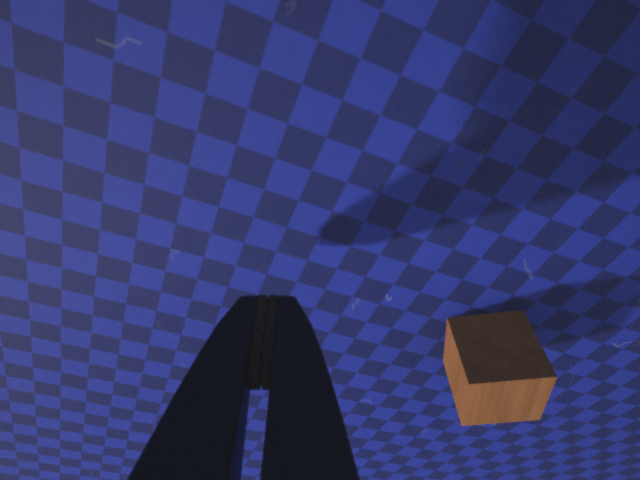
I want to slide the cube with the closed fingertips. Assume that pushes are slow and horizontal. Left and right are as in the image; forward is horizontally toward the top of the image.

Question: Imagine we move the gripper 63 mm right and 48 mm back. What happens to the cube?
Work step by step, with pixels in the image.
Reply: The push goes from (268, 301) to (473, 400).
In the image, it goes mostly right.
The center of mass is at (492, 367). Projected to the push's height, it's at (495, 374).
The push's line passes below the center of mass.
Pushing right, below the center of mass, turns it counterclockwise.
Answer: It slides, and turns counterclockwise by about 40° (seen from above).

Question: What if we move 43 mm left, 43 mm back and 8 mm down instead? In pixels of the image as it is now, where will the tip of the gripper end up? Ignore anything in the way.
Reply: (150, 373)

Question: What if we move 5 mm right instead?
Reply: (290, 301)

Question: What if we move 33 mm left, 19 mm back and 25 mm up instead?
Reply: (122, 441)
